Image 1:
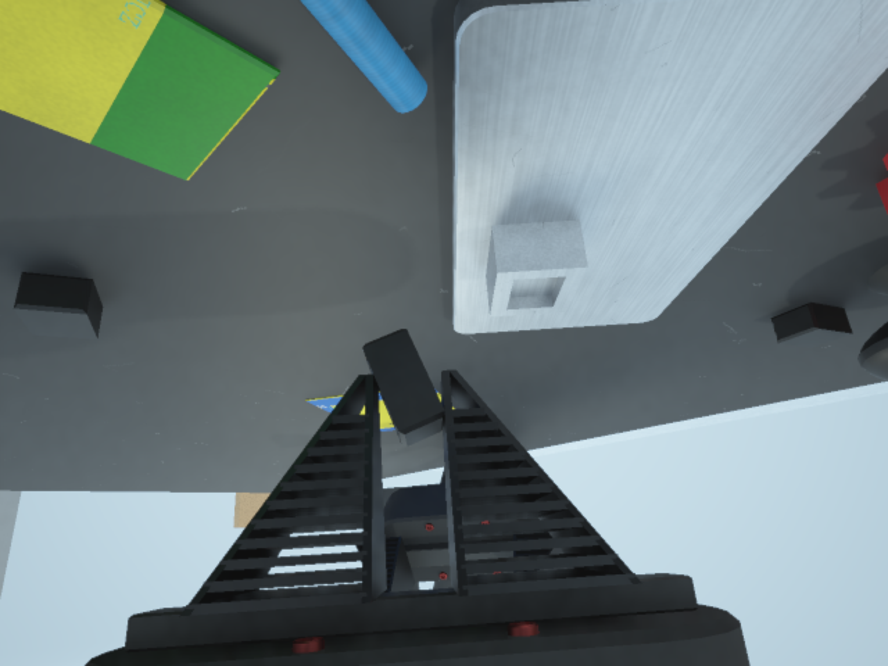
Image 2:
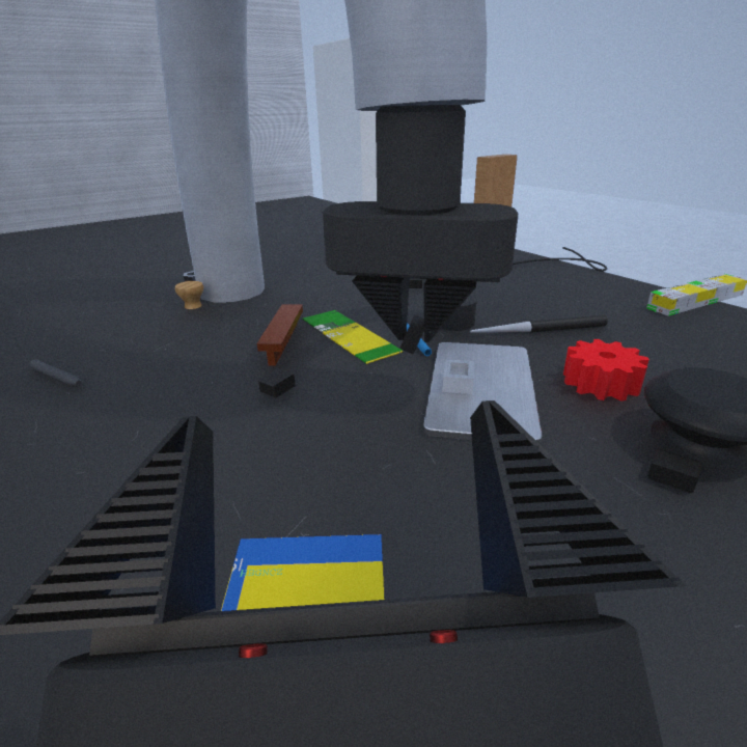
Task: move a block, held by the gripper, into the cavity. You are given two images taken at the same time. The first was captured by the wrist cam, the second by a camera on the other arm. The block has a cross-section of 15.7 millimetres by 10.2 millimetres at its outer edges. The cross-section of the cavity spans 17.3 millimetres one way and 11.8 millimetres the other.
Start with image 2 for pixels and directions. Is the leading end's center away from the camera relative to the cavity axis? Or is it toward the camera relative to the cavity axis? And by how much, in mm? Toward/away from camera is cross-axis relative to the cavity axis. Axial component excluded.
5.4 mm away
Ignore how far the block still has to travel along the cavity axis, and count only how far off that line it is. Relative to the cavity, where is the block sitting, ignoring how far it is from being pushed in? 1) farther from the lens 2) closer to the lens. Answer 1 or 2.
1
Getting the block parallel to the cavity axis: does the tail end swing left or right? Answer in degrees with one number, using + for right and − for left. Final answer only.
-21
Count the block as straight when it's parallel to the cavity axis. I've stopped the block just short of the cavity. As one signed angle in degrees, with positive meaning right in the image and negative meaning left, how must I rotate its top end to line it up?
-21°
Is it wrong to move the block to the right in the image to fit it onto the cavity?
No
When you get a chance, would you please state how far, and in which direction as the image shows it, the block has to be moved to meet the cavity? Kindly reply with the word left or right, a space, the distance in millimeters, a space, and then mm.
right 35.2 mm
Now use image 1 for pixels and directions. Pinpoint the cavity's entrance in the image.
(534, 294)
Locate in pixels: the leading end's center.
(385, 347)
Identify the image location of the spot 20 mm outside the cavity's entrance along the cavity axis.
(545, 374)
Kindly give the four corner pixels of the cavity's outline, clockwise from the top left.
(513, 279), (566, 276), (553, 306), (506, 309)
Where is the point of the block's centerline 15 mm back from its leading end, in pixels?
(412, 406)
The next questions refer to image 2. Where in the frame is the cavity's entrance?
(459, 368)
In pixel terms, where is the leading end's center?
(408, 347)
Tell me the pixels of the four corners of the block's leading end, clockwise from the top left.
(404, 340), (415, 345), (412, 354), (400, 349)
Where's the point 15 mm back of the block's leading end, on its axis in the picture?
(416, 329)
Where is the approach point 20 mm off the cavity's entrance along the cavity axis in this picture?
(461, 341)
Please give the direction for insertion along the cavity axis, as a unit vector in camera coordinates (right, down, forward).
[0.02, 0.88, 0.48]
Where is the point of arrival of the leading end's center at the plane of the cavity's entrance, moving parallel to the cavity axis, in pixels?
(407, 363)
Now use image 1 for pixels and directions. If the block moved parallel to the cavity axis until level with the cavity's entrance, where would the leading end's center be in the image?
(384, 298)
